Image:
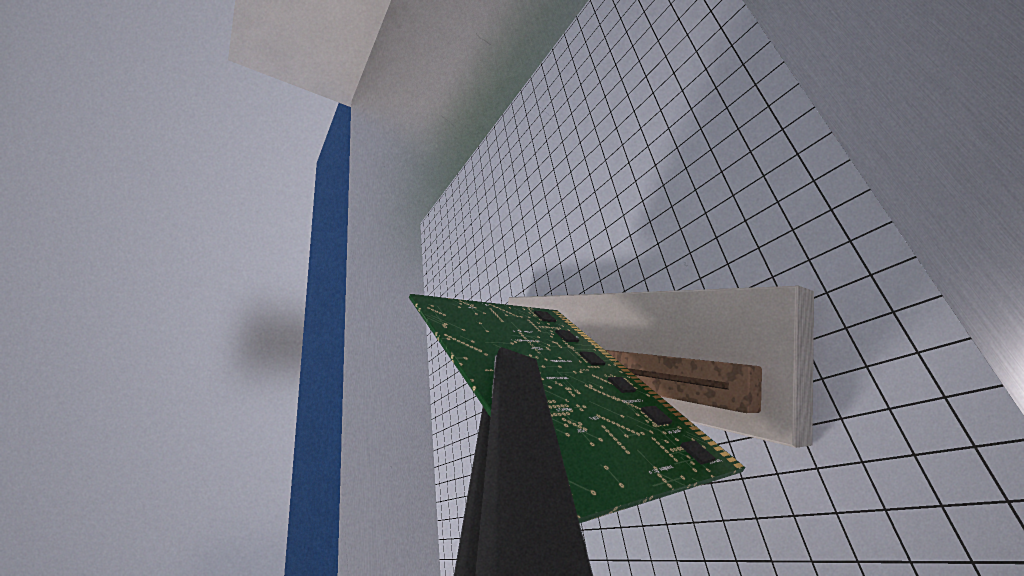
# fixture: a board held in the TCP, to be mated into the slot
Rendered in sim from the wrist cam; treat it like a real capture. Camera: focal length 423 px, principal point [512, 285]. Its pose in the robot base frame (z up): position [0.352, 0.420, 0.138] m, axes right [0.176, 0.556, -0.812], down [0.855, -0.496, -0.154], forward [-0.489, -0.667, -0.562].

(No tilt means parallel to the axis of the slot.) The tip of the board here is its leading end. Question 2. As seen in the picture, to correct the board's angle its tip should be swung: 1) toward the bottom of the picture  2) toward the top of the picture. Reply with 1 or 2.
1
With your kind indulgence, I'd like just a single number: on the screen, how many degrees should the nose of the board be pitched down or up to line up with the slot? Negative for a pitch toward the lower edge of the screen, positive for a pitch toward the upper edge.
-2°
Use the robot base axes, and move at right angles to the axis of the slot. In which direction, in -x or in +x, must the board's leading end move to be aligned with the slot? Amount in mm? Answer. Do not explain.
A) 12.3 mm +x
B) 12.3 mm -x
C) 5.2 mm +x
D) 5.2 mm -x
D
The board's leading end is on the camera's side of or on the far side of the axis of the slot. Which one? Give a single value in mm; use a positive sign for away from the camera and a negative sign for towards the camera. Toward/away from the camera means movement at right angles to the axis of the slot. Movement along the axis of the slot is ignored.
-10.3
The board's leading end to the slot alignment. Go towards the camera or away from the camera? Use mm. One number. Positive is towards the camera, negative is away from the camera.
-10.3
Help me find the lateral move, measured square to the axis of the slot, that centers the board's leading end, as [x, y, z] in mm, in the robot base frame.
[-5.2, -9.0, 0.0]
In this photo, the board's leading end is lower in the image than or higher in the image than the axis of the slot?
lower
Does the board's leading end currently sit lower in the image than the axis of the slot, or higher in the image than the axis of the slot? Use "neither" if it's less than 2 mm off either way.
neither
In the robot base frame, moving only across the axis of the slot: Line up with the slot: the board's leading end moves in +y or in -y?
-y
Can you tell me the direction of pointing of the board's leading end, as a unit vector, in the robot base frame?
[-0.05, -0.02, -1.00]
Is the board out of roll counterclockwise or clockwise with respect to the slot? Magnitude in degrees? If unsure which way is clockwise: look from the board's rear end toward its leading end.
29 deg clockwise
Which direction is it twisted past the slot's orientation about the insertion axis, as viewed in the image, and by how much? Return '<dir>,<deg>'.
clockwise,29
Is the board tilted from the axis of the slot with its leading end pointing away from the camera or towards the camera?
away
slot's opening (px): [611, 368]
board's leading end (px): [629, 373]
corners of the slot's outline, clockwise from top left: [539, 355], [722, 381], [722, 388], [539, 360]
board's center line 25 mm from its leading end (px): [577, 373]
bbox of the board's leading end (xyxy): [559, 312, 739, 466]
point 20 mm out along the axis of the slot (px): [570, 365]
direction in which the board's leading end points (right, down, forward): [0.79, 0.12, 0.60]
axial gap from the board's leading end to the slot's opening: 2.4 mm
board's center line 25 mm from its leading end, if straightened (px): [575, 370]
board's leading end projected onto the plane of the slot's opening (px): [634, 373]
